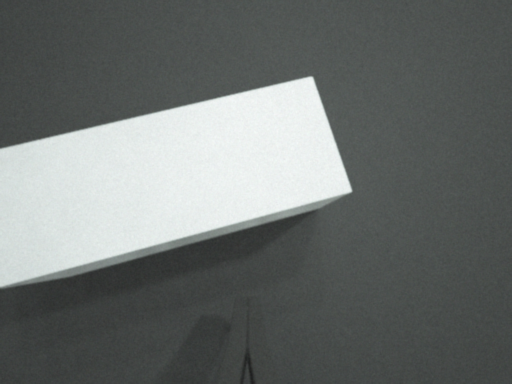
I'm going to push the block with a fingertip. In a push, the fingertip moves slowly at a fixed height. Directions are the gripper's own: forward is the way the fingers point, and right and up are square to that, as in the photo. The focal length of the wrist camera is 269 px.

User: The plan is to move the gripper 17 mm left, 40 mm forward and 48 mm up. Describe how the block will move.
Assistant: It slides, and turns counterclockwise by about 35° (seen from above).

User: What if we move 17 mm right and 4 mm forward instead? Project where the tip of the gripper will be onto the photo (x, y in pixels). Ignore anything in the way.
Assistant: (292, 295)

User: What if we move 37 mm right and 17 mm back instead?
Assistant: (362, 350)
